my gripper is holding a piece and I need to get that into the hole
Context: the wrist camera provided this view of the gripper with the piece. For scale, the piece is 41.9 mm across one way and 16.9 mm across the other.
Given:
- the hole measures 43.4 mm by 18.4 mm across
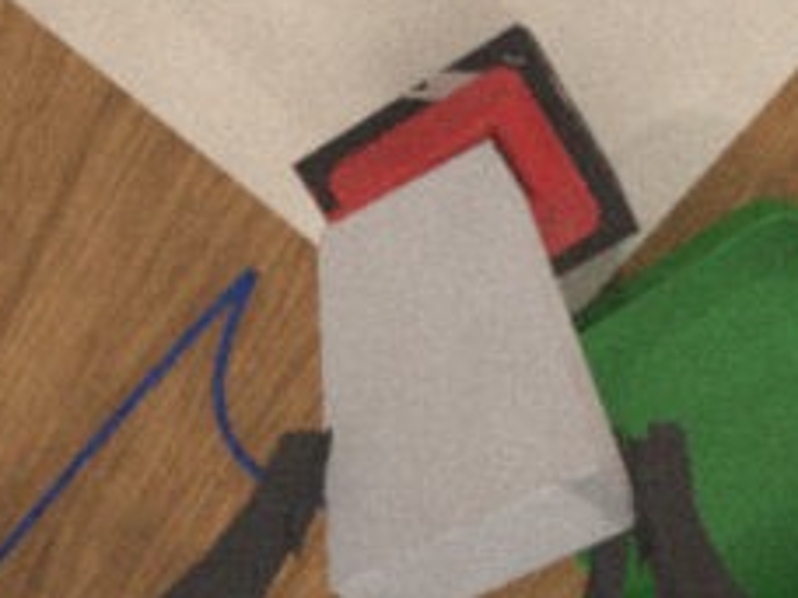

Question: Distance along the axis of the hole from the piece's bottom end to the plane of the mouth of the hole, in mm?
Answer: Hard to tell when looking along the axis: about 10 to 32 mm. A look from the side would help.
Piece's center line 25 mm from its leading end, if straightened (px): (399, 237)
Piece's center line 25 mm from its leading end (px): (436, 288)

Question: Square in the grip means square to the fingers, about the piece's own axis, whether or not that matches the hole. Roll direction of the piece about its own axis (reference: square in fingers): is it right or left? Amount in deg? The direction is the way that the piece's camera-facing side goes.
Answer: 25 deg left

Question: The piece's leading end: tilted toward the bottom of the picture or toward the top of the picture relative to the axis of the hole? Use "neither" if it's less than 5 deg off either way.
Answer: Up

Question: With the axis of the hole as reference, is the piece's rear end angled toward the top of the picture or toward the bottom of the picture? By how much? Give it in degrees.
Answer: 26 deg down
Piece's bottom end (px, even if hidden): (421, 212)

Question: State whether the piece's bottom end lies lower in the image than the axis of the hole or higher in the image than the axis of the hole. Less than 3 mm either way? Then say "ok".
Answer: Higher

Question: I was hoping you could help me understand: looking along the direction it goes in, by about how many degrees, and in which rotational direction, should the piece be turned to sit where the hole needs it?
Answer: 3° counterclockwise

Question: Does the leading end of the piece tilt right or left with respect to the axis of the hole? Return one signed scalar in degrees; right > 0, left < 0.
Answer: -15

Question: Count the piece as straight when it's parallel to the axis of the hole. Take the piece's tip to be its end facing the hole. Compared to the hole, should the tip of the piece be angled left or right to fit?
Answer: Right.
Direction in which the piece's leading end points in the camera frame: [-0.17, -0.60, 0.78]

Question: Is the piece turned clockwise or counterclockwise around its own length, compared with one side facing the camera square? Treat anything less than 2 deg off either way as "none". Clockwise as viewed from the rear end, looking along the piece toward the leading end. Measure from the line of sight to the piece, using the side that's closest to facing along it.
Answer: Counterclockwise
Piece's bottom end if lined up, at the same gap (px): (420, 233)
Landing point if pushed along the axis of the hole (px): (438, 192)
